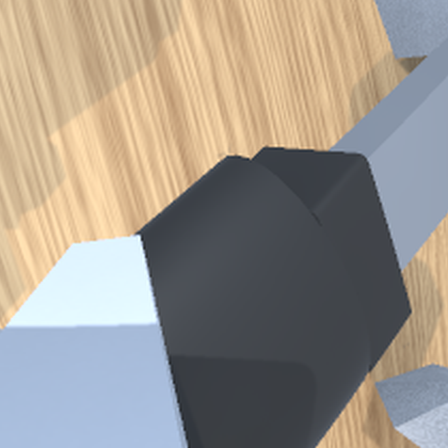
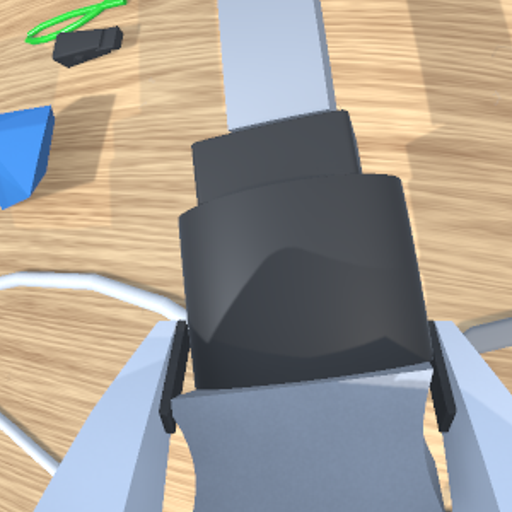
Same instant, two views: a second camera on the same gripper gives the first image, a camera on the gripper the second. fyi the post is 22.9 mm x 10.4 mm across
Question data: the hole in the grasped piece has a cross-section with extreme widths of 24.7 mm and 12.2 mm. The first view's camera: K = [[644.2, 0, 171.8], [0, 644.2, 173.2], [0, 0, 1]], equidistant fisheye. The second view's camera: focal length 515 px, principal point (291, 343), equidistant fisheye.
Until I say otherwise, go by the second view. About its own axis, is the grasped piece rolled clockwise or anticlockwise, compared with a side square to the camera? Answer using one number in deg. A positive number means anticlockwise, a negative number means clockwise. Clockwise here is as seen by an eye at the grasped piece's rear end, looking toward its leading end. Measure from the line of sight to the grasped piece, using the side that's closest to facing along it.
11

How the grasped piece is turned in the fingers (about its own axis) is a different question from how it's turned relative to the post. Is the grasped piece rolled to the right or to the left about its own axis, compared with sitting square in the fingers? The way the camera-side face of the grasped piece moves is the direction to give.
left

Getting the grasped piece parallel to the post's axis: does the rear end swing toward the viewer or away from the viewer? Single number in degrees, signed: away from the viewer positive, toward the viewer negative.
3

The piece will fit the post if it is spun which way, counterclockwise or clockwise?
counterclockwise

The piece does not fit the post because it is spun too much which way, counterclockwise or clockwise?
clockwise

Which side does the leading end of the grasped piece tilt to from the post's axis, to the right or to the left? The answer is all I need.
left

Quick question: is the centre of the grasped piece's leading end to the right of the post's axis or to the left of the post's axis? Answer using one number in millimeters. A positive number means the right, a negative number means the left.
-1.8

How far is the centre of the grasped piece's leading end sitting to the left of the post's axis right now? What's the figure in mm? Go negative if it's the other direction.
1.8
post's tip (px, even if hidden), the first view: (350, 227)
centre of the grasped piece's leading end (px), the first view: (340, 232)
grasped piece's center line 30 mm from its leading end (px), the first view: (228, 361)
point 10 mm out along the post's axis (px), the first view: (317, 263)
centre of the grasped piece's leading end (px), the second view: (277, 141)
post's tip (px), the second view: (284, 126)
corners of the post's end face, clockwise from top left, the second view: (227, 130), (329, 109), (338, 124), (244, 142)
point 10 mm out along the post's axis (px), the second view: (289, 168)
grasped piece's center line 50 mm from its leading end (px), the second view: (309, 367)
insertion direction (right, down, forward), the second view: [-0.11, -0.99, -0.06]
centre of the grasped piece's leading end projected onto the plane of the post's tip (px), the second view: (276, 126)
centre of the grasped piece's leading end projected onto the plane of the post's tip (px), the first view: (352, 220)

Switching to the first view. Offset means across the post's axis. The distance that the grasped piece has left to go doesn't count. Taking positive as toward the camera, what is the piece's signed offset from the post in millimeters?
+1.7 mm

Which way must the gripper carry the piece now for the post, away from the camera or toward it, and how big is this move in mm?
Away from the camera, 1.7 mm.
